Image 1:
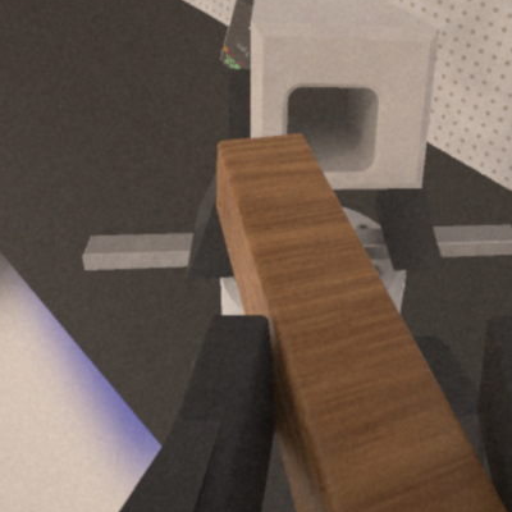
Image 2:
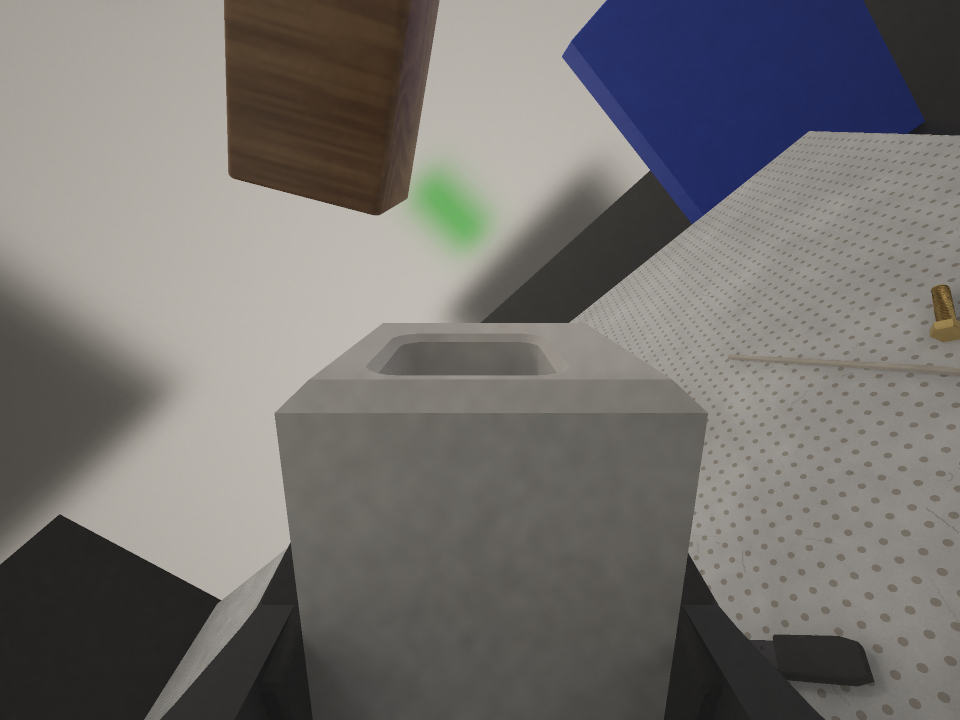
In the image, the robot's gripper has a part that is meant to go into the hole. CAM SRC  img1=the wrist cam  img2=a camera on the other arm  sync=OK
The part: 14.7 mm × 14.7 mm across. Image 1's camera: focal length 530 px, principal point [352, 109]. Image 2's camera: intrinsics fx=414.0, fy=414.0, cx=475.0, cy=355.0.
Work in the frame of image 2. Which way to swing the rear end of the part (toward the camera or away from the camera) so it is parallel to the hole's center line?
away
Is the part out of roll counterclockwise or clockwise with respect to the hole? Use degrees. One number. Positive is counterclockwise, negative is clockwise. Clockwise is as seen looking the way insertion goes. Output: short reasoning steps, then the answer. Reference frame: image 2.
Across its tip, its midline runs from [263, 172] to [396, 207]
Matched to the hole, that would run from [262, 172] to [396, 207]
So it's rolled about 1° clockwise
So: -1
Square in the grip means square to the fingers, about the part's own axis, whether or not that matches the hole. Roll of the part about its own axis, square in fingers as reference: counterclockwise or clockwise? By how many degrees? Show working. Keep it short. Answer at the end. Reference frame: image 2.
Across its tip, its midline runs from [263, 172] to [396, 207]
Square in the fingers, that would run from [258, 173] to [397, 205]
So it's rolled about 10° clockwise
So: clockwise, 10 degrees
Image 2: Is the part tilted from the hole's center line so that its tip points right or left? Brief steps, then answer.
Tip at [330, 189]
10 mm back along its center line: [339, 84]
If it were straight, that would be at [322, 87]
The difference has a component of 20.4 px right
At about 10.3 px/mm, that's 20.4 / 10.3 = 2.0 mm
Its rear end leans asin(2.0 / 10) = 12° that way, so its tip points left
So: left
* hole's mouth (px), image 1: [332, 132]
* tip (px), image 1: [259, 171]
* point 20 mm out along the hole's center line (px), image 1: [346, 172]
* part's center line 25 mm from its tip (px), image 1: [302, 280]
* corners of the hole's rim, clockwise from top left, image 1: [288, 87], [380, 89], [374, 173], [285, 174]
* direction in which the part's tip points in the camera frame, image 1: [-0.37, -0.51, 0.78]
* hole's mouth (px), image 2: [468, 350]
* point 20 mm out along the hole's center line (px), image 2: [467, 172]
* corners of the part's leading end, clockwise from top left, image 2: [224, 176], [293, 168], [408, 199], [379, 217]
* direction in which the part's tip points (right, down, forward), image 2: [-0.24, 0.86, 0.45]
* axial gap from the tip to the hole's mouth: 18.2 mm
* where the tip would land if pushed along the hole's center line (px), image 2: [343, 351]
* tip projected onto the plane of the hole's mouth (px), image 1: [260, 134]
